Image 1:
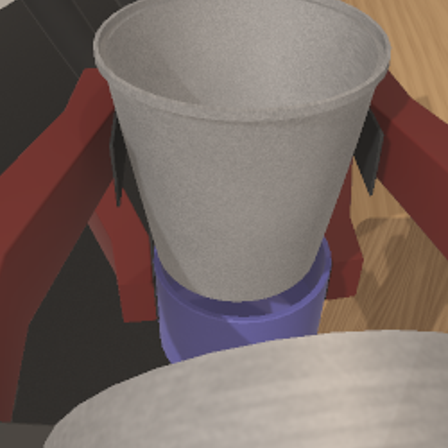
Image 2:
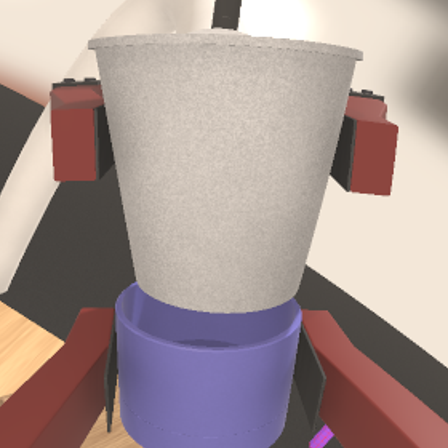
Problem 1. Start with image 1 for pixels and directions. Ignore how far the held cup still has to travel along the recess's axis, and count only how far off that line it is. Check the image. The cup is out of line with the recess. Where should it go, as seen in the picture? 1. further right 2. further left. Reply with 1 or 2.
1
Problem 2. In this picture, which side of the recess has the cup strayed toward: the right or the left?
It has strayed toward the left.
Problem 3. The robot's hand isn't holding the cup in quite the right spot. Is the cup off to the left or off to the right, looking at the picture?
It's off to the left.
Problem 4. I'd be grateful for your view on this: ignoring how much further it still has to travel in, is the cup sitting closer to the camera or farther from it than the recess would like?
closer
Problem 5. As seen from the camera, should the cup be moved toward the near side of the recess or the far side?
far
